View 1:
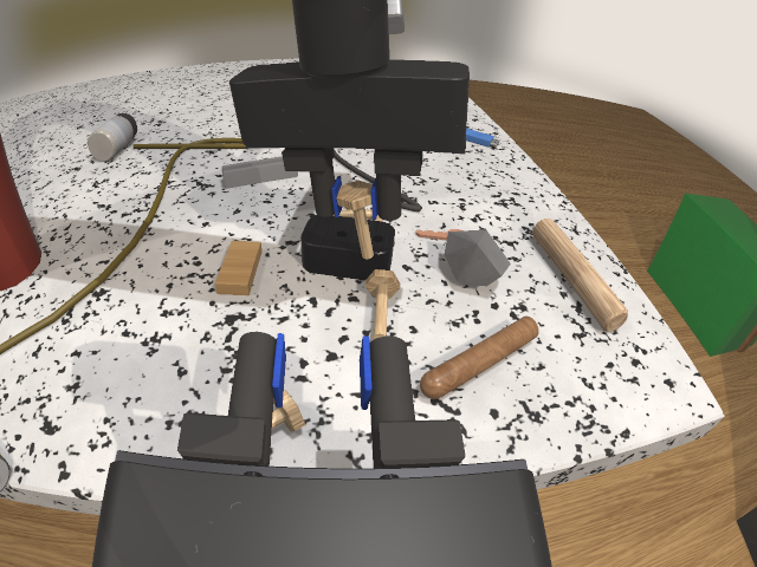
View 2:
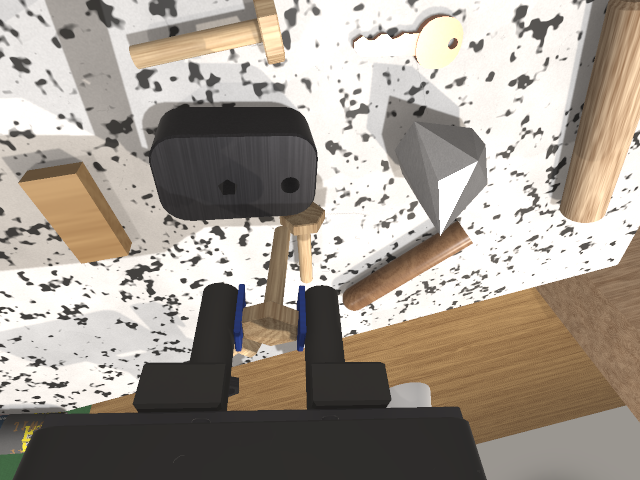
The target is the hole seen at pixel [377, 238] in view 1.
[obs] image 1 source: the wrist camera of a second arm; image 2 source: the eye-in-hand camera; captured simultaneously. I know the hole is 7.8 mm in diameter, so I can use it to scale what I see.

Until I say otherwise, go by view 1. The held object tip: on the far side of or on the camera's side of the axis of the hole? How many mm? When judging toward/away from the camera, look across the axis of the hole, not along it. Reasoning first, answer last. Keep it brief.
View 1: tip at (367, 255), hole at (377, 238)
View 2: tip at (282, 231), hole at (290, 185)
Let g be the gap along the axis, d the offset away from view 1's camera, and s the offset to the right in view 1
s ≈ -5.5 mm
In view 1 it looks -10.9 mm out along the axis: 0.82 g + 0.58 d + 0.01 s = -10.9
In view 2 it looks 19.2 mm out along the axis: 0.57 g - 0.82 d + 0.07 s = 19.2
Solving: g = 2.5 mm, d = -22.2 mm
So: 22.2 mm to the camera's side
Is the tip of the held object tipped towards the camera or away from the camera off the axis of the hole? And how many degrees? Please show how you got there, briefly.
Tip at (367, 255)
30 mm back along its center line: (360, 217)
If it were straight, that would be at (370, 214)
The difference has a component of 2.2 px towards the camera
At about 0.92 px/mm, that's 2.2 / 0.92 = 2.4 mm
Its tail end leans asin(2.4 / 30) = 5° that way, so its tip points away from the camera
So: 5° away
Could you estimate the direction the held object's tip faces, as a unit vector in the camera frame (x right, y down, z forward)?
[0.13, 0.69, 0.71]
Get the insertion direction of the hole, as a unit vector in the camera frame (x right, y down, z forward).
[-0.07, 0.75, 0.66]
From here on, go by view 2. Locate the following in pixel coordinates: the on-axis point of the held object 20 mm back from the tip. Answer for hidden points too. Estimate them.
(278, 267)
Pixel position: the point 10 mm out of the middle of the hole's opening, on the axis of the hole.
(293, 199)
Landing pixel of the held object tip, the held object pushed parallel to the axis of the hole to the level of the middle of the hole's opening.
(282, 228)
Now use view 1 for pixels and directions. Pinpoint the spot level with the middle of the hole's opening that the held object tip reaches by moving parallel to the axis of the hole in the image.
(367, 258)
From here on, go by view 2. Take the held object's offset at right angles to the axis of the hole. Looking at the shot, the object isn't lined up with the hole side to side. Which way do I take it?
Right
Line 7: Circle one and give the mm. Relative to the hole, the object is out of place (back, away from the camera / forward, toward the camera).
Back, away from the camera, 21.9 mm
